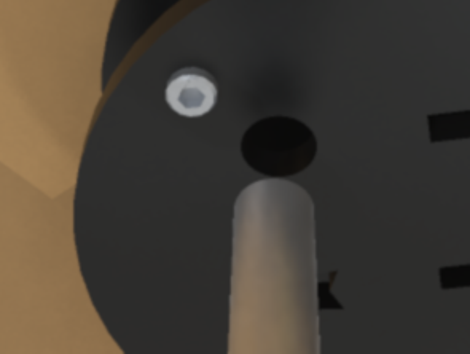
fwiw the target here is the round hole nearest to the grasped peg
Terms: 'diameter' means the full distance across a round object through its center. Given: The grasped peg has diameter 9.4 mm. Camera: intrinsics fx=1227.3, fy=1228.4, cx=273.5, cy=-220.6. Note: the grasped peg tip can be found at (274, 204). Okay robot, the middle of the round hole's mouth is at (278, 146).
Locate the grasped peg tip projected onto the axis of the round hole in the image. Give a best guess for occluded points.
(279, 202)
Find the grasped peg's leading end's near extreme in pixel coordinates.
(273, 179)
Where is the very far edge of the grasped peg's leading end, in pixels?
(274, 228)
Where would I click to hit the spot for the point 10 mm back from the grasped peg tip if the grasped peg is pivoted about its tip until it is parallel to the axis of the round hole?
(274, 269)
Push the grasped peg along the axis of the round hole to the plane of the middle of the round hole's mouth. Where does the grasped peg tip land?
(274, 148)
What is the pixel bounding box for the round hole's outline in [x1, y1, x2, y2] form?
[240, 115, 317, 177]
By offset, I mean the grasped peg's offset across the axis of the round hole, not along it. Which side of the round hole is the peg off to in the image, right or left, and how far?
Left, 1 mm
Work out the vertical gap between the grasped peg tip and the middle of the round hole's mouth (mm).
10
